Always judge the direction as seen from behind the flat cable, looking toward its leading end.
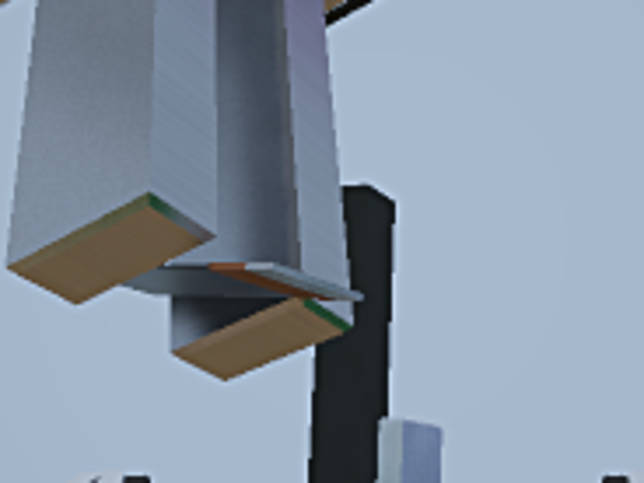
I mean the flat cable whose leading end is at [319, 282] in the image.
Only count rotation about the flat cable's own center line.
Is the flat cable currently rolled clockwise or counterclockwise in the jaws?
clockwise

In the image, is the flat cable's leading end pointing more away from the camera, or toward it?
toward
